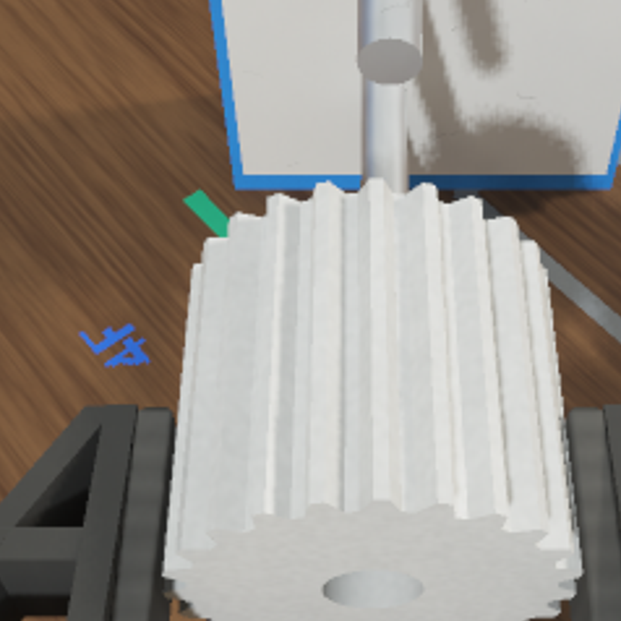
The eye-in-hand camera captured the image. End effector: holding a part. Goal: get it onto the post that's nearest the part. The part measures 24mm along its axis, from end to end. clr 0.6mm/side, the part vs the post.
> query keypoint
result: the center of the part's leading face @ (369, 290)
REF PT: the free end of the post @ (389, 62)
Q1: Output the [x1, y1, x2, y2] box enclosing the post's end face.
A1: [357, 38, 422, 85]
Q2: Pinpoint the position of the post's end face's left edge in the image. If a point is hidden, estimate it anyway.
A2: (356, 62)
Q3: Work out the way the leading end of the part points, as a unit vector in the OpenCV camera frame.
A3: [-0.02, -0.78, 0.62]
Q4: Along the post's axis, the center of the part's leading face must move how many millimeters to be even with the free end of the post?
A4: 19 mm
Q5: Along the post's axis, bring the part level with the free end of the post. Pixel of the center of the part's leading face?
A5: (370, 109)
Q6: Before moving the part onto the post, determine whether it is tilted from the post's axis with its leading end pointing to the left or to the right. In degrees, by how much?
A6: left, 1 degree
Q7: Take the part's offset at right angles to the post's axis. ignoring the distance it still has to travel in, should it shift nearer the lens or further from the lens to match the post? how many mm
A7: nearer the lens, 6 mm
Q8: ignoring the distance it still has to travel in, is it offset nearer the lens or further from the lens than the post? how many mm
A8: further from the lens, 6 mm
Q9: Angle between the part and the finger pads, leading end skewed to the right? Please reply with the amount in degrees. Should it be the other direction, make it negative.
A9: -1
